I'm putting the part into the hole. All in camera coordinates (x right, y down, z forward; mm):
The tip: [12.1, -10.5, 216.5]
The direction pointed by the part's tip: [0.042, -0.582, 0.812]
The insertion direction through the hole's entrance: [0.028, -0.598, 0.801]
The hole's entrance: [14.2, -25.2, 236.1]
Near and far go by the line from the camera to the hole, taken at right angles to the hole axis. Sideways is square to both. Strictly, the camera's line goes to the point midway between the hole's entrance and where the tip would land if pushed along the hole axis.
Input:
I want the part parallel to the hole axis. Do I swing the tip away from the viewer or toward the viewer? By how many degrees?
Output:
1.2° toward
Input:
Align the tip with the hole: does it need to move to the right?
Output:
Yes
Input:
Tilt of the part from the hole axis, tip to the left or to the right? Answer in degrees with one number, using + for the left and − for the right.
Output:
-0.7
